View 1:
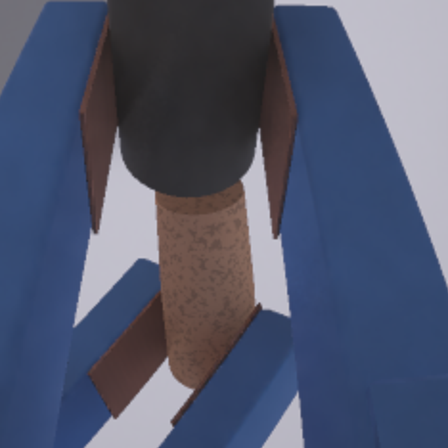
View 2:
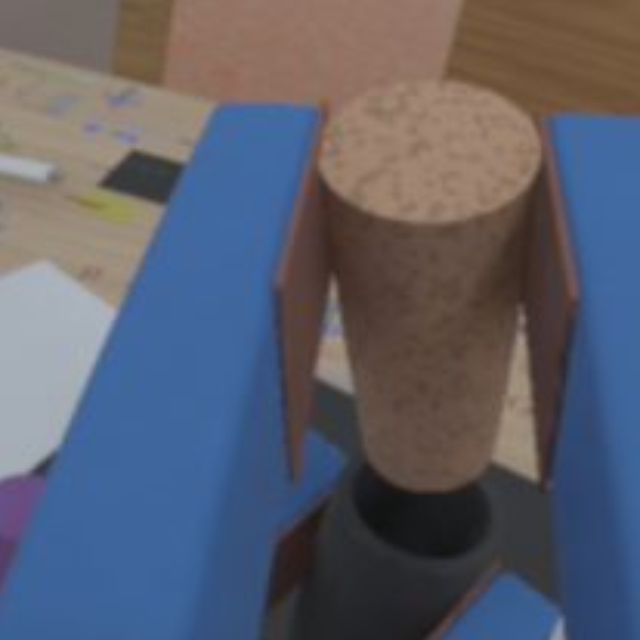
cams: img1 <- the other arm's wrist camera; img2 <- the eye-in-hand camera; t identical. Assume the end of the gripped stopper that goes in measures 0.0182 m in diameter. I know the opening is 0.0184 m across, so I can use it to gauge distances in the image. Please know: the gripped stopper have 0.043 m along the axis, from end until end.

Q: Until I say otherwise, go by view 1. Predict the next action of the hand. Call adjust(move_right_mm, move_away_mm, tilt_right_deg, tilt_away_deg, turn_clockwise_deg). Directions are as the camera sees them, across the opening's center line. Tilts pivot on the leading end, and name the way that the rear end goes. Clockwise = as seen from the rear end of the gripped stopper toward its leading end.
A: adjust(-2.2, 0.7, -6, 20, 0)
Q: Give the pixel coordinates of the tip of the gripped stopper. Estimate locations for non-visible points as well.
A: [199, 190]
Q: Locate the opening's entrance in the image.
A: [187, 146]
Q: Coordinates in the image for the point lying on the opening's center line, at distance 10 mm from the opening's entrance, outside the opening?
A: [186, 184]
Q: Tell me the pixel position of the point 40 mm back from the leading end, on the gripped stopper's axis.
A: [212, 349]
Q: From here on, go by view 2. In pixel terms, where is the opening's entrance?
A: [422, 502]
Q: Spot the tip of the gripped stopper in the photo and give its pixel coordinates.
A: [430, 434]
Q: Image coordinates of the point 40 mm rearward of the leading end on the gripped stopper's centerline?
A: [429, 171]
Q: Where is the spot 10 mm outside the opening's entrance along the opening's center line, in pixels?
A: [447, 445]
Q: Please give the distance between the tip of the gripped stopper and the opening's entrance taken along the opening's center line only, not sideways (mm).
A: 10.7 mm
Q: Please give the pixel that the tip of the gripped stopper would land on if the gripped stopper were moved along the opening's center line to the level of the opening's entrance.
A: [405, 494]
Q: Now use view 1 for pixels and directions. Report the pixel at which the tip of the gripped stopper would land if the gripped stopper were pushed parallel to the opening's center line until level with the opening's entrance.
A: [201, 149]
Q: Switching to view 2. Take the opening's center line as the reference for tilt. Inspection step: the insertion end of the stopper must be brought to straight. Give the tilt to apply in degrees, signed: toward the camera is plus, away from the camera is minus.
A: 17.7°
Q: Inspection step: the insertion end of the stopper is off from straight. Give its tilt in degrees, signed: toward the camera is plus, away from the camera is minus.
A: -17.7°
